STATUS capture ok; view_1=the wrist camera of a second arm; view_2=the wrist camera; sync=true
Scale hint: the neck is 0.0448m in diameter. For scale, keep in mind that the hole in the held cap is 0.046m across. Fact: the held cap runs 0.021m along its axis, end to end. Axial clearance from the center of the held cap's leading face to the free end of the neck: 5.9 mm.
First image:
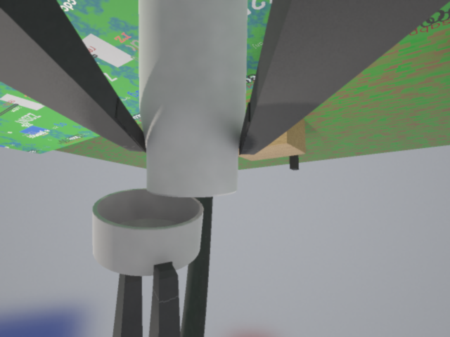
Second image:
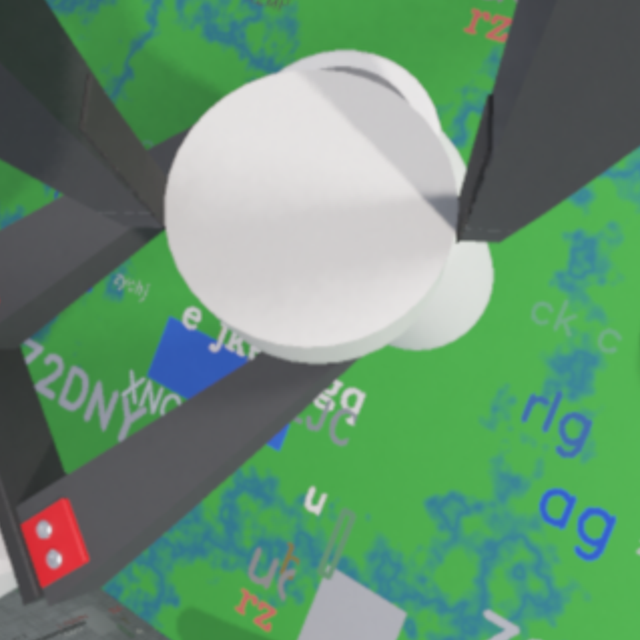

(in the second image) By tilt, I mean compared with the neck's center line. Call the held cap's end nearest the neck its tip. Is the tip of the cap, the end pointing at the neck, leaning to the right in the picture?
No

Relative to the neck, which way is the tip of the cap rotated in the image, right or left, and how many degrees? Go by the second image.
Left, 11 degrees

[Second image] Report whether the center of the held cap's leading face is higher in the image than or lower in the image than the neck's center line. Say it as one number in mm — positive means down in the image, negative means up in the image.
21.1

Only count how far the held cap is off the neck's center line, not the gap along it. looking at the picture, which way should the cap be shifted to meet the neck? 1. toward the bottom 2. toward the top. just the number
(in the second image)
2
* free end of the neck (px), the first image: [192, 190]
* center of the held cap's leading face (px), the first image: [150, 205]
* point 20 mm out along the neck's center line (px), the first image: [192, 229]
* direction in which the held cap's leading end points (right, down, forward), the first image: [0.10, -0.96, -0.24]
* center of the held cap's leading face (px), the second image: [320, 236]
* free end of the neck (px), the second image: [332, 146]
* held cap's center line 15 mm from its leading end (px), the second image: [315, 212]
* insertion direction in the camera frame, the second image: [0.17, 0.24, 0.96]
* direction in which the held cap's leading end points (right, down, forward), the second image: [-0.03, 0.25, 0.97]
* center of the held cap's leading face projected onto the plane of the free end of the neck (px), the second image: [328, 244]
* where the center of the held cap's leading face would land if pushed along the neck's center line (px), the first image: [150, 192]
